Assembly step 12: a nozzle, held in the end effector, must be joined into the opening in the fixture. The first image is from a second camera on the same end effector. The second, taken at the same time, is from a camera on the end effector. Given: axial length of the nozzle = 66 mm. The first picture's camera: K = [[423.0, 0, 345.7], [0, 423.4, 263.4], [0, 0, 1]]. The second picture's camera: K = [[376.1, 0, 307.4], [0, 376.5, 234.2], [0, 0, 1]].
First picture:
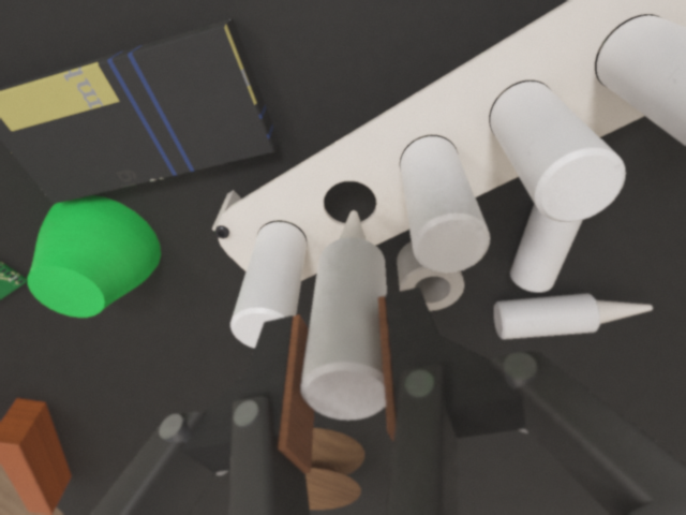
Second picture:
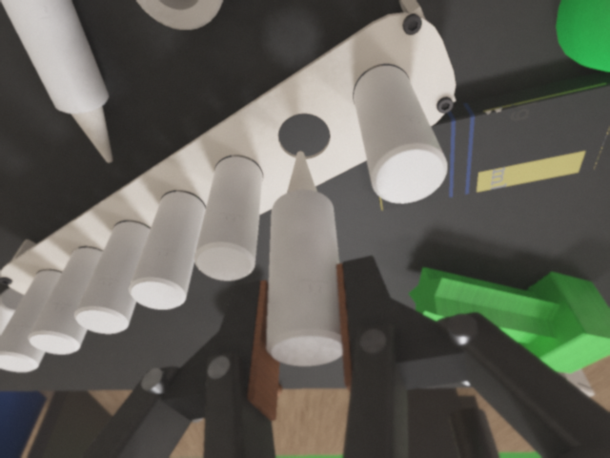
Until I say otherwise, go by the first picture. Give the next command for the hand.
Swing the nozzle's back end 3° to the far side, pivoting on its tip. Then push it straight in.
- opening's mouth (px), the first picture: (349, 204)
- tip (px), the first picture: (353, 214)
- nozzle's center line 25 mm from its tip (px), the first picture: (351, 263)
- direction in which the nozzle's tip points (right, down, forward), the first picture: [0.04, -0.61, 0.79]
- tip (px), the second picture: (300, 154)
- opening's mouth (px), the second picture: (304, 137)
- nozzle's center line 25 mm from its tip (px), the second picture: (302, 210)
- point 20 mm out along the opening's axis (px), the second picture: (305, 175)
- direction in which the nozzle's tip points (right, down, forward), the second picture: [-0.04, -0.76, 0.64]
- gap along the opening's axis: 7.5 mm
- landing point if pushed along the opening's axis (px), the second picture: (300, 141)
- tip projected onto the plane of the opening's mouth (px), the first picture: (354, 201)
